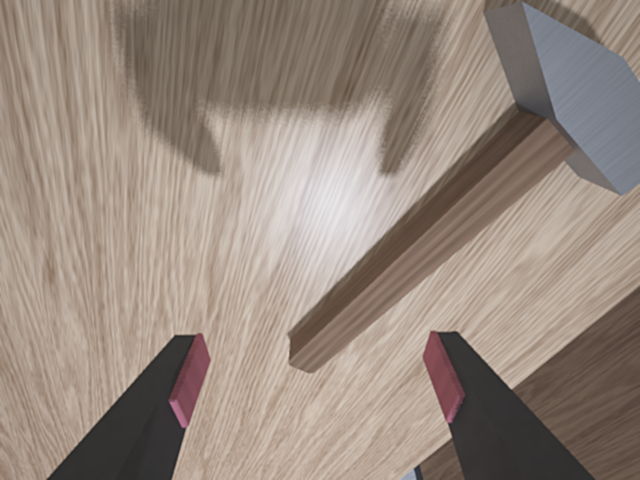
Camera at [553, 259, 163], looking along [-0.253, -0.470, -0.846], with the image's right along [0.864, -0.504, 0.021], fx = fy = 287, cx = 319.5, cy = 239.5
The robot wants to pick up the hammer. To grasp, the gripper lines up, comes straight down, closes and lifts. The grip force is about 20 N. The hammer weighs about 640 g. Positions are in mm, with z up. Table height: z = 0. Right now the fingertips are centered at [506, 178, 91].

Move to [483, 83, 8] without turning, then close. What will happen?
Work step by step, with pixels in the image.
Open fingertips: [299, 334] and [403, 333]
Their height above the table: 8 mm
Way in: a finger hits the hammer at [296, 353].
Answer: A finger hits the hammer on the way in.
